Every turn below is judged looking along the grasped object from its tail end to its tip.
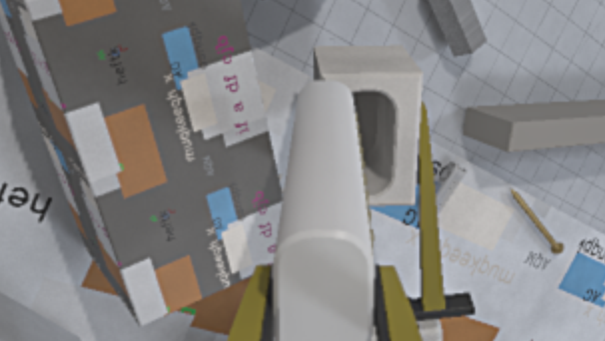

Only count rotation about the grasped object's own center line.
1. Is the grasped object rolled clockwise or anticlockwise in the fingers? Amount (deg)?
0°

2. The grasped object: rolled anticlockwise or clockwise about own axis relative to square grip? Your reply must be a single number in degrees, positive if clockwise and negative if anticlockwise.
0
